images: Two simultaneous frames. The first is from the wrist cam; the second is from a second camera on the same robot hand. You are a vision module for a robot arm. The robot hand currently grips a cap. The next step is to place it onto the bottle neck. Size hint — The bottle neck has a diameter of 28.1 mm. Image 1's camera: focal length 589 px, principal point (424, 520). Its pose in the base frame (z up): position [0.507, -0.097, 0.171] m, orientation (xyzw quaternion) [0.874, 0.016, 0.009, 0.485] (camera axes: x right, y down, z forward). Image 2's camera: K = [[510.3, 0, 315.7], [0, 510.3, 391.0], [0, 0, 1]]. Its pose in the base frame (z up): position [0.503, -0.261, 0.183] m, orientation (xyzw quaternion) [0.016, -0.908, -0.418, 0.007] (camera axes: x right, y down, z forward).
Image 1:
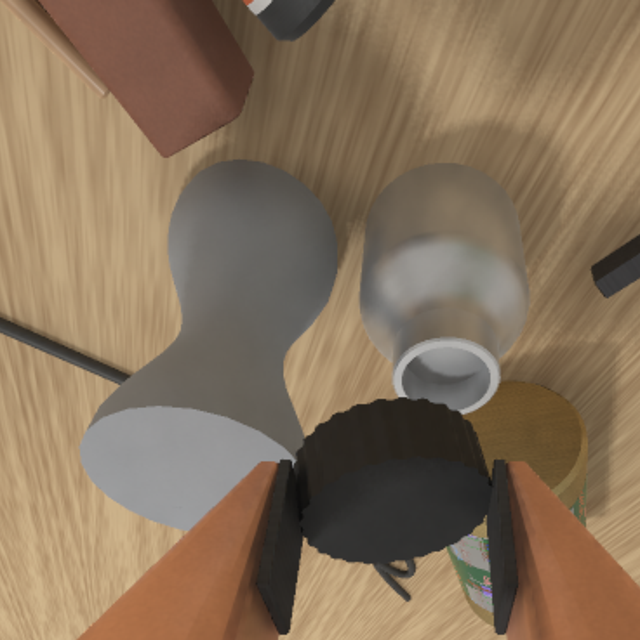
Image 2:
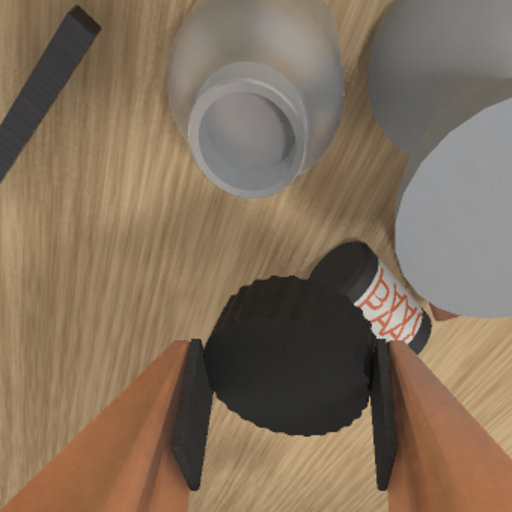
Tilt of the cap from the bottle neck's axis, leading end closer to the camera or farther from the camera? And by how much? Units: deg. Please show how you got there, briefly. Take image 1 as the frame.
If it were straight, the cap would be seen about 52° from end-on
It's seen about 54° from end-on
Its back end leans 54 - 52 = 2° farther from the camera, so its leading end points closer to the camera
Final answer: 2° closer

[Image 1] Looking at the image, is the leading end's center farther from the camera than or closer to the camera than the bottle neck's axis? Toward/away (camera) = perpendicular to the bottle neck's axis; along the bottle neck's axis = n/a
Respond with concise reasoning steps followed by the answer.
Image 1: leading end at (388, 462), bottle neck at (446, 381)
Image 2: leading end at (297, 342), bottle neck at (247, 144)
Let g be the gap along the axis, d the offset away from image 1's camera, and s the offset to the right in image 1
s ≈ -12.5 mm
In image 1 it looks 14.2 mm out along the axis: 0.7 g + 0.71 d + 0.04 s = 14.2
In image 2 it looks 34.7 mm out along the axis: 0.42 g - 0.87 d + 0.26 s = 34.7
Solving: g = 43.8 mm, d = -22.5 mm
Final answer: closer

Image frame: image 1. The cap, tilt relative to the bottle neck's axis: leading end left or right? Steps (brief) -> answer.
Leading end at (388, 462)
10 mm back along its center line: (397, 506)
If it were straight, that would be at (386, 506)
The difference has a component of 10.7 px right
At about 5.64 px/mm, that's 10.7 / 5.64 = 1.9 mm
Its back end leans asin(1.9 / 10) = 11° that way, so its leading end points left
Final answer: left

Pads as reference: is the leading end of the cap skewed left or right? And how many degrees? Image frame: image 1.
11° left
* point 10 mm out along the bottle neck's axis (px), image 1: (446, 410)
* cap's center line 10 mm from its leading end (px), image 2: (287, 375)
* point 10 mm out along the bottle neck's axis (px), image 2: (243, 164)
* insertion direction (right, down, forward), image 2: [0.00, -0.76, 0.65]
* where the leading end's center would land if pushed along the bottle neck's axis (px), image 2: (301, 230)
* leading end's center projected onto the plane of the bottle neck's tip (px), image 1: (394, 308)

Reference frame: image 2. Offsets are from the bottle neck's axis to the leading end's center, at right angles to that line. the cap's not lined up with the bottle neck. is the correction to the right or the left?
to the left

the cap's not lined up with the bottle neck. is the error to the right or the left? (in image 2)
to the right
